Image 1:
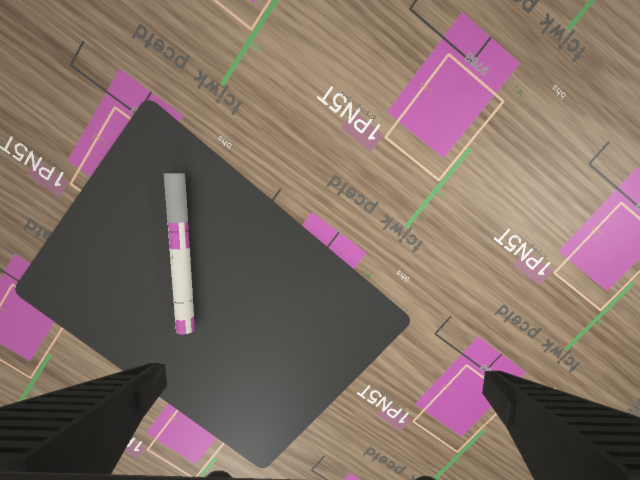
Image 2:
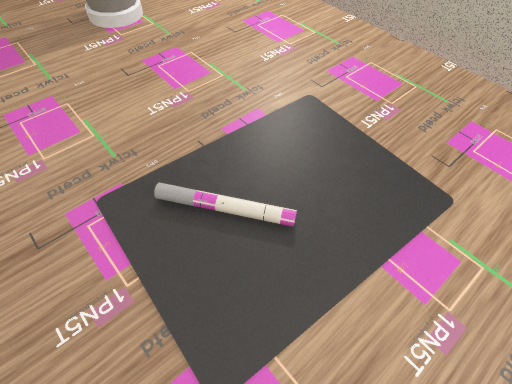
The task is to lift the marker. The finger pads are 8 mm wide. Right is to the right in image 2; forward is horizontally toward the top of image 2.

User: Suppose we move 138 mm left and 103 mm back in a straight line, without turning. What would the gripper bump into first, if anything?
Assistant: Nothing
